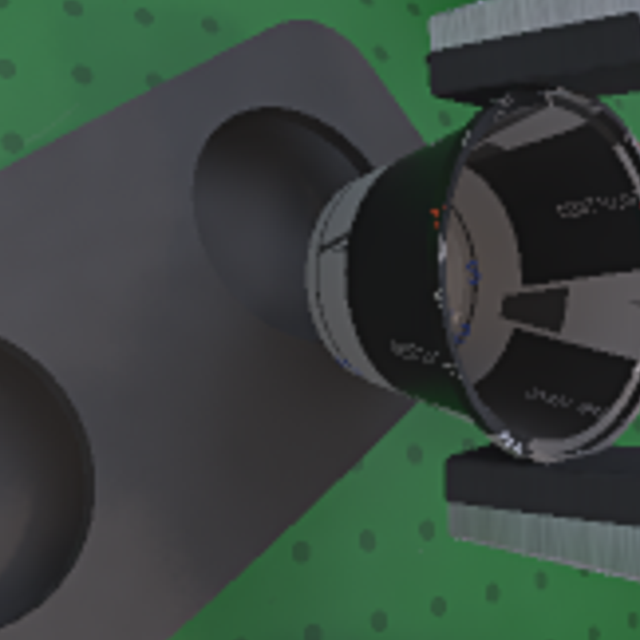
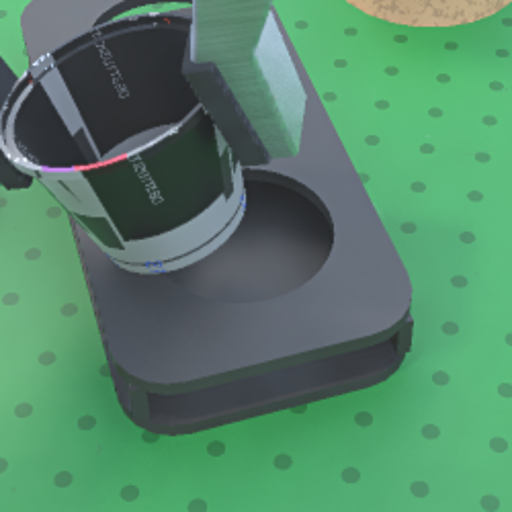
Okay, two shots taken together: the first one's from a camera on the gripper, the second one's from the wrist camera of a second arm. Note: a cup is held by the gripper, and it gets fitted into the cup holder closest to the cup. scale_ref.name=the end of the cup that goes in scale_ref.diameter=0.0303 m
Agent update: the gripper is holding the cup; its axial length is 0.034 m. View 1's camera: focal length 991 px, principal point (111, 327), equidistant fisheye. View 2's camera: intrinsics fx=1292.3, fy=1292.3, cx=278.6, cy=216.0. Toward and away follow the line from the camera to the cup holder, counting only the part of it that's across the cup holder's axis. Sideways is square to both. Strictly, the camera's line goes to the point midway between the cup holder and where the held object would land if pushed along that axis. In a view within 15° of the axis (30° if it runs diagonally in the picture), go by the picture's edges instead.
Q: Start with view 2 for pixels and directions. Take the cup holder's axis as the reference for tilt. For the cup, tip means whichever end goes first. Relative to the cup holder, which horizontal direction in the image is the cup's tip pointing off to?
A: Right
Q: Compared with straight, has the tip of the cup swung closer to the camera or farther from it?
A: closer
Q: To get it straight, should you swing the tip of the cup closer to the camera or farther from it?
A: farther
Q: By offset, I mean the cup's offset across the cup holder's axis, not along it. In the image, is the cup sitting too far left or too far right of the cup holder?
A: Left
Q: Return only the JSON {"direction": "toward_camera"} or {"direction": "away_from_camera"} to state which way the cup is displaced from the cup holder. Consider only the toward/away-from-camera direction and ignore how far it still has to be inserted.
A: {"direction": "toward_camera"}
